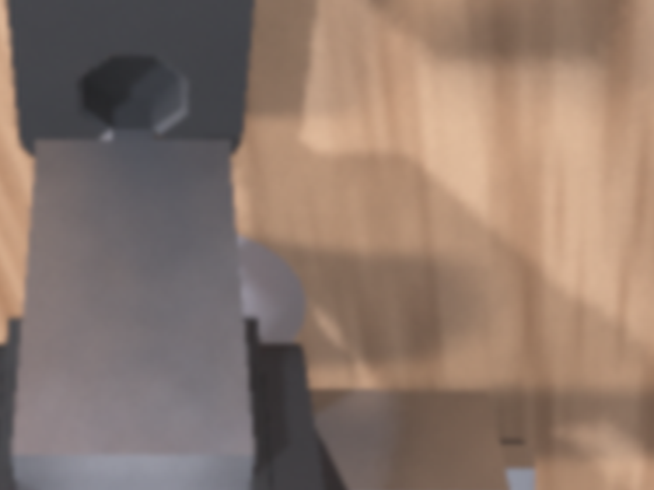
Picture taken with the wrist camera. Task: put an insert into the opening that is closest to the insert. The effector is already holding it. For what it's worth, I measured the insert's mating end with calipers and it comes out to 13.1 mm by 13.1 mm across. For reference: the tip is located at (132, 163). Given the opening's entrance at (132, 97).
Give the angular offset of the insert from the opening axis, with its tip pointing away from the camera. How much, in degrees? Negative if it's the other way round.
0

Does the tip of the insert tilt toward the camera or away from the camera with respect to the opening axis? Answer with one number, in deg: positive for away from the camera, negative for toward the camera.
0
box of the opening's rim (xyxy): [83, 59, 182, 133]
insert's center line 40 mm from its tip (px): (132, 411)
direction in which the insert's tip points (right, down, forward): [0.00, -0.72, 0.69]
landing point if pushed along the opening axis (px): (132, 97)
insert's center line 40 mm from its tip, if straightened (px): (132, 411)
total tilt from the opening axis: 0°
